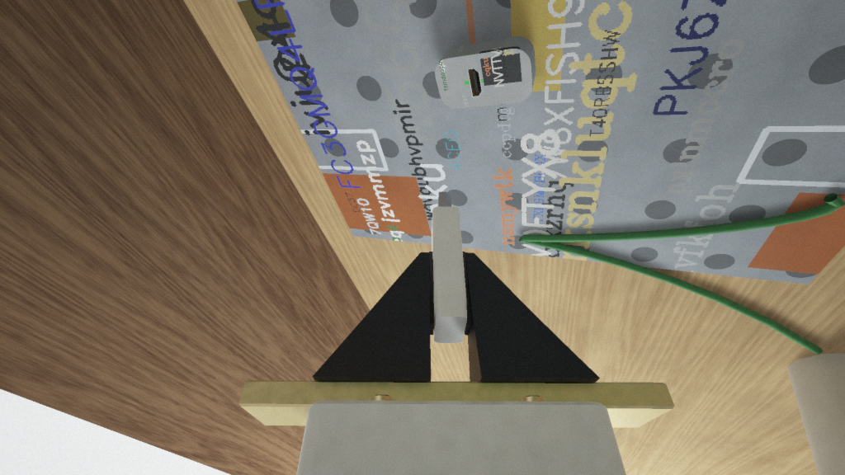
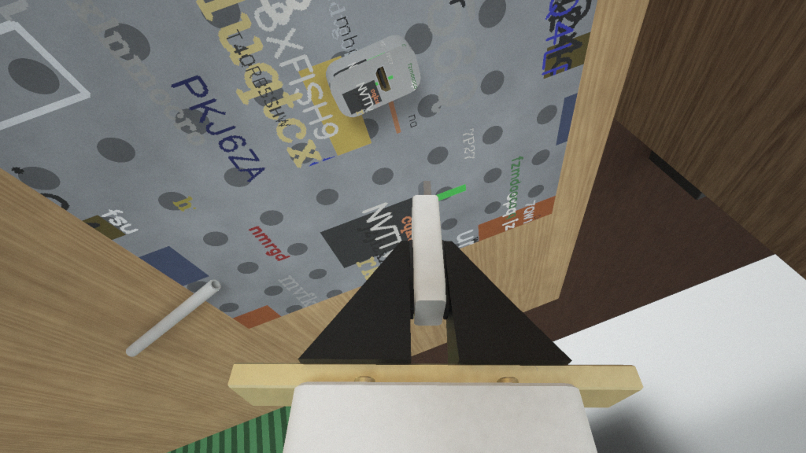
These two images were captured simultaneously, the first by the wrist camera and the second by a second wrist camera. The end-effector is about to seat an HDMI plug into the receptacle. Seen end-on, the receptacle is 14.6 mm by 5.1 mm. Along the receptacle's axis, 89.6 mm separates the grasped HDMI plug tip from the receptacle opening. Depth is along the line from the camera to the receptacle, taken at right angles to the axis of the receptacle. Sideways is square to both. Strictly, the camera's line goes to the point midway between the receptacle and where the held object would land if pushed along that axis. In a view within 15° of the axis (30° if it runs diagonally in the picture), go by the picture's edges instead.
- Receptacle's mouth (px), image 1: (475,82)
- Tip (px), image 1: (443,204)
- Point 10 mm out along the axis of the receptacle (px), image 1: (471,92)
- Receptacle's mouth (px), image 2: (382,80)
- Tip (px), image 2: (423,193)
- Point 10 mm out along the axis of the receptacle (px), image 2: (387,89)
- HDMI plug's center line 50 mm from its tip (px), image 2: (429,311)
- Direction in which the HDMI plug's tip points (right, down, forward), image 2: [0.00, -0.77, 0.63]
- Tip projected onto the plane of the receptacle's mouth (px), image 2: (369,81)
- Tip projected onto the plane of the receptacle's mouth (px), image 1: (489,85)
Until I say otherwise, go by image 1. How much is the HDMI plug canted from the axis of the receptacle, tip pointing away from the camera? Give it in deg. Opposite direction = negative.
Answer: 4.6
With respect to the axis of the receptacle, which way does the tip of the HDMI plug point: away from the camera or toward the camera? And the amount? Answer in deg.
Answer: Away, 4.6 degrees
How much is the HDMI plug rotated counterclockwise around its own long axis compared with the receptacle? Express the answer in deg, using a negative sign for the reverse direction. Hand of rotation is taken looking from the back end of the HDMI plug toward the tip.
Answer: -16.4
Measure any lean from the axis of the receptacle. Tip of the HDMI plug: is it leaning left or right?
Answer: Left.
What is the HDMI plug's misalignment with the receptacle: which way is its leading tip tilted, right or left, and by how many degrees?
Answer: Left, 16.6 degrees
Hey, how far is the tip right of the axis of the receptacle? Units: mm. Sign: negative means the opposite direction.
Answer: 7.4
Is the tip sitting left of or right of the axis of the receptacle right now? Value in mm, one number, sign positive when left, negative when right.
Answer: -7.4
